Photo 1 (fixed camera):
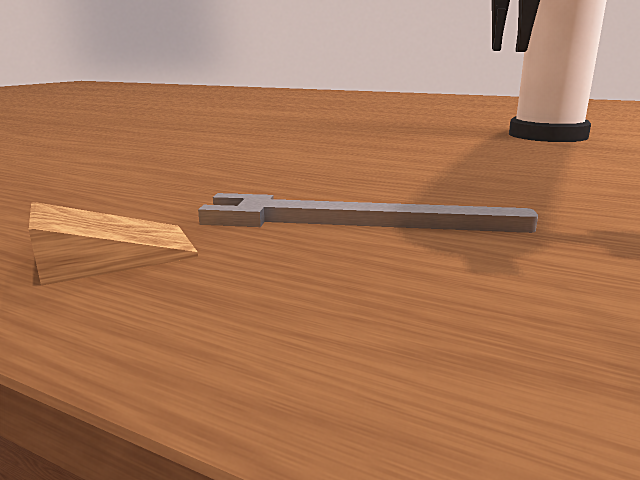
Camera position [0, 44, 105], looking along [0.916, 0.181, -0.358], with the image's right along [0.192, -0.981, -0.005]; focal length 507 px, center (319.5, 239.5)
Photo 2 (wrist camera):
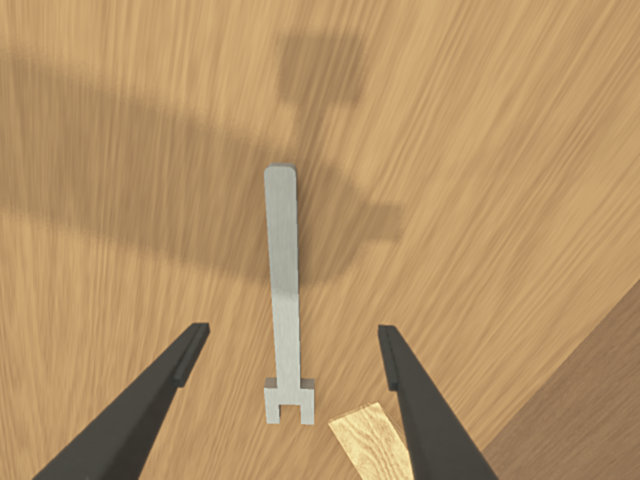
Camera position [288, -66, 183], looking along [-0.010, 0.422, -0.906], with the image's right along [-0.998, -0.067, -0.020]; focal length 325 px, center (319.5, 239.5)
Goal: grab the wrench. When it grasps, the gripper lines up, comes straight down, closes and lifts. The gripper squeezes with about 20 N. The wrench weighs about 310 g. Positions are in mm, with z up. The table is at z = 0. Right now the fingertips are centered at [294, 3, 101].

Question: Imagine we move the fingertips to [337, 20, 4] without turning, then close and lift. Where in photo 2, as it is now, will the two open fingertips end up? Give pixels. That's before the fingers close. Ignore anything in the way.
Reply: [193, 237] and [280, 237]

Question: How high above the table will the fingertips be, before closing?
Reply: 4 mm

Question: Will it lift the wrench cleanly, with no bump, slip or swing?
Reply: No

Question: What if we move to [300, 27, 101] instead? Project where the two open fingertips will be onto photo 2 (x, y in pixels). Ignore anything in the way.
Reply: [196, 378] and [348, 381]

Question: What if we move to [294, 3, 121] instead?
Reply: [185, 377] and [388, 380]

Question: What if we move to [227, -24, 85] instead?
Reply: [423, 241] and [585, 242]

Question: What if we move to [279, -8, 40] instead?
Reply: [281, 224] and [393, 225]
